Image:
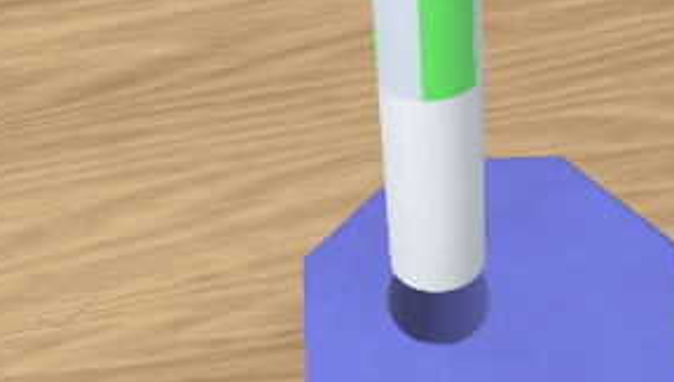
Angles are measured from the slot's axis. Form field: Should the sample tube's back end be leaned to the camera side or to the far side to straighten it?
The back end should be leaned 18° to the camera side.
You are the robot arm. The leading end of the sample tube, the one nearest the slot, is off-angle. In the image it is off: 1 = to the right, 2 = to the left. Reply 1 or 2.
1
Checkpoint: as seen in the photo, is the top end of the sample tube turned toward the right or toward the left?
left
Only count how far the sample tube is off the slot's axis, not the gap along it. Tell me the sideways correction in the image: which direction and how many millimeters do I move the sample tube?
Right, 0.7 mm
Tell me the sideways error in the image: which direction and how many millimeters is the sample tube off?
Left, 0.7 mm
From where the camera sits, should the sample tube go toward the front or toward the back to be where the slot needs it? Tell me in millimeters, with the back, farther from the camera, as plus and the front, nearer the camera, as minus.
-1.9 mm
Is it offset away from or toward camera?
Away
